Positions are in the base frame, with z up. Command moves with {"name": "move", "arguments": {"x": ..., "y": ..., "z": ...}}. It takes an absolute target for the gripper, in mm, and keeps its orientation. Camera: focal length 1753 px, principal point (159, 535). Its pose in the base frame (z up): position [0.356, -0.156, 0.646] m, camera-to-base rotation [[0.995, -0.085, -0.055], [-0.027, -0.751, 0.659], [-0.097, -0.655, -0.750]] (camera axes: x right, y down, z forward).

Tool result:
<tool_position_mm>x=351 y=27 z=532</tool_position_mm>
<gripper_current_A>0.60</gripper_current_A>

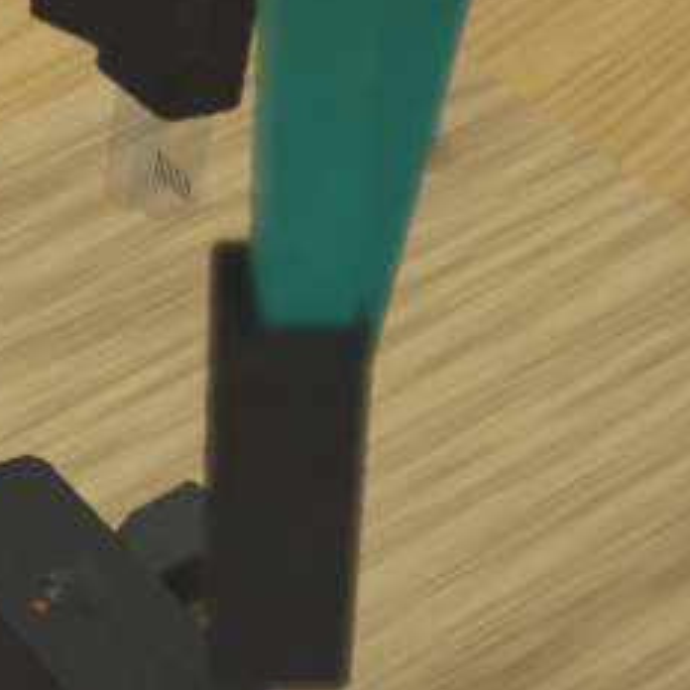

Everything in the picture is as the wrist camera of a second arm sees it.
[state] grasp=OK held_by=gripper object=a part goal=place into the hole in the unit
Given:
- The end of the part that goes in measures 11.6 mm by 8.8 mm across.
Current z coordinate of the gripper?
532
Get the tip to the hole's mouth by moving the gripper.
{"name": "move", "arguments": {"x": 335, "y": 16, "z": 468}}
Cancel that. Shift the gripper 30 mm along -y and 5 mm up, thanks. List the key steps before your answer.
Now at x=351 y=27 z=532
Move by x=0 y=-30 z=5
x: 351 + 0 = 351
y: 27 - 30 = -3
z: 532 + 5 = 537
=> {"name": "move", "arguments": {"x": 351, "y": -3, "z": 537}}
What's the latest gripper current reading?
0.60 A
